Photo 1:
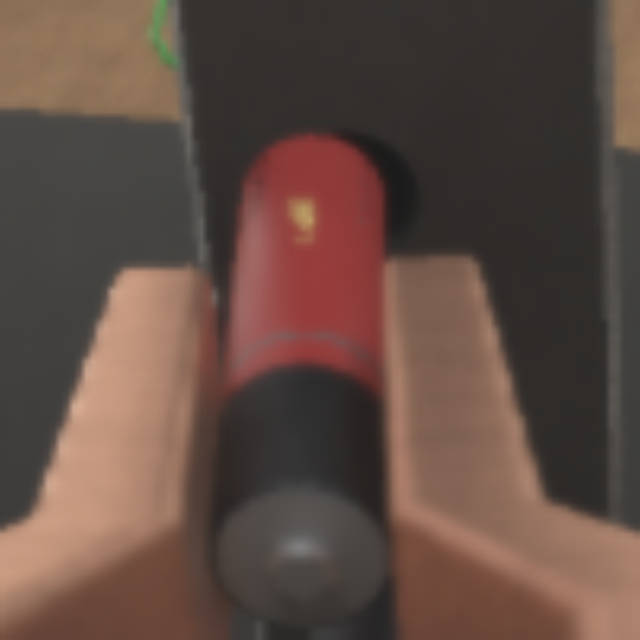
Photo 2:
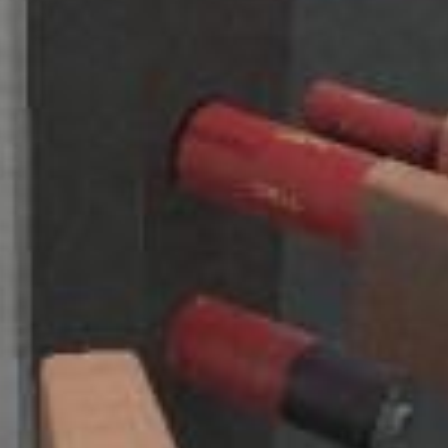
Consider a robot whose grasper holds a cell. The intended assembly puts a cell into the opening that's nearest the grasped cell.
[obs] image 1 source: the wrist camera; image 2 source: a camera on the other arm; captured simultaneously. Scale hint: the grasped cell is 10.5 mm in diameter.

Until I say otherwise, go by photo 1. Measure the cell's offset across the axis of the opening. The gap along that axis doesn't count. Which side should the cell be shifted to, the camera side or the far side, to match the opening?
The far side, 1.2 mm.
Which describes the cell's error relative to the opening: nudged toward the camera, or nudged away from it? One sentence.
It's nudged toward the camera.
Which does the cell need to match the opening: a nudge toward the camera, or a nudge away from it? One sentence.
It needs a nudge away from the camera.
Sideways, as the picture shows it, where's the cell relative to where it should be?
Too far left
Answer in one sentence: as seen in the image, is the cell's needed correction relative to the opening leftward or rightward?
Its needed correction is rightward.
